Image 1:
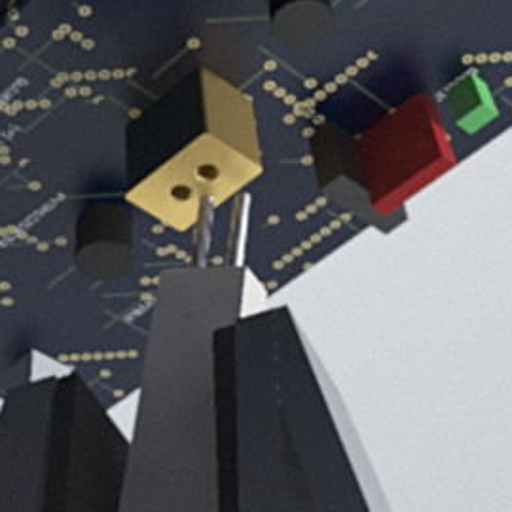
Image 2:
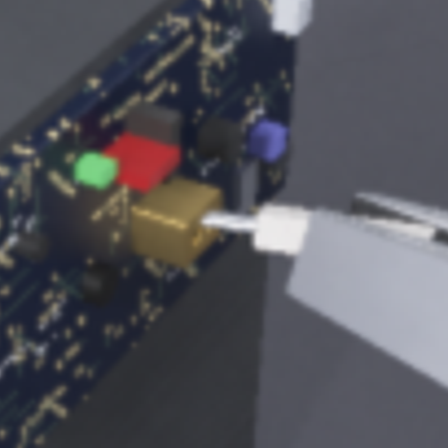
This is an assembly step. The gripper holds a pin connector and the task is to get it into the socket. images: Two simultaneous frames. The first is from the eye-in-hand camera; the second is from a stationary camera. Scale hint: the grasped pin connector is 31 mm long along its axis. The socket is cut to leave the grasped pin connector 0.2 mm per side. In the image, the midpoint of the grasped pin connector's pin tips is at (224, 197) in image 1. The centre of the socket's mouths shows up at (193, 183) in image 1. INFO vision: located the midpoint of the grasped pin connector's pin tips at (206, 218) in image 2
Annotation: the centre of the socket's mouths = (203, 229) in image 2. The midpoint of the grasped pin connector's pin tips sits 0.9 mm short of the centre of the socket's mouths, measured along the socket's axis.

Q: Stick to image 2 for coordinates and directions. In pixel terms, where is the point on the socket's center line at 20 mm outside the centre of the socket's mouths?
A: (336, 272)

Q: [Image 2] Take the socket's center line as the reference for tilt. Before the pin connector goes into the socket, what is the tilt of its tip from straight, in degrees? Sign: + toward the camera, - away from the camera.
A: +14.6°

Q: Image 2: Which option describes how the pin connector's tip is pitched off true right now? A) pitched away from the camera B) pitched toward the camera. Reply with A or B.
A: B

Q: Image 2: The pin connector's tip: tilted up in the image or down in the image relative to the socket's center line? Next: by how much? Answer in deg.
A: down, 10.2 deg

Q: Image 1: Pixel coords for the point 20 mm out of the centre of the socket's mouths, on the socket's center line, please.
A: (211, 400)

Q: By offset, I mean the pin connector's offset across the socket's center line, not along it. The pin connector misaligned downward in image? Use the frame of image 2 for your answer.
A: No

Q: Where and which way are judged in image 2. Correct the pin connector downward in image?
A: Yes

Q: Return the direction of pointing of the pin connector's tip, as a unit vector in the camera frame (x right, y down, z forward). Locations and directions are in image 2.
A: [-0.98, -0.12, 0.13]

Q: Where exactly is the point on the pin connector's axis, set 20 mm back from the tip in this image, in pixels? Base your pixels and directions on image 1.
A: (191, 443)

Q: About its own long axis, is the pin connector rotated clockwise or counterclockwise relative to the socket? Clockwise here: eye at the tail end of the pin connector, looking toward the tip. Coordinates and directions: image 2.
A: clockwise

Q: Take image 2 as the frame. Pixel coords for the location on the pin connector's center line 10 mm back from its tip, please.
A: (279, 228)

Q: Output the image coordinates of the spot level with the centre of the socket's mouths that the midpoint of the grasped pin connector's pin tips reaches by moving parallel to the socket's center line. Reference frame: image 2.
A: (200, 216)

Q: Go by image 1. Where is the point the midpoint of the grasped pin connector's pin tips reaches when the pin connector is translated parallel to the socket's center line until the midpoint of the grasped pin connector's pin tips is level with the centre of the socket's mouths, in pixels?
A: (223, 190)

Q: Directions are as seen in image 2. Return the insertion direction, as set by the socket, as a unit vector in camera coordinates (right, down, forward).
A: [-0.89, -0.25, 0.39]

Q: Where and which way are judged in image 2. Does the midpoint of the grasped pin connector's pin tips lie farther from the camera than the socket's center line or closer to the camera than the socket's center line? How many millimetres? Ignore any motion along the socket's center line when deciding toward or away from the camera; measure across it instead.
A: closer, 2.5 mm

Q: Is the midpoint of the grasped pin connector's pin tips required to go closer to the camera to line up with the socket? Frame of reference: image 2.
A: no

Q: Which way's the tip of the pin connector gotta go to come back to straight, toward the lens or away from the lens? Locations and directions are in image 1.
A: Away
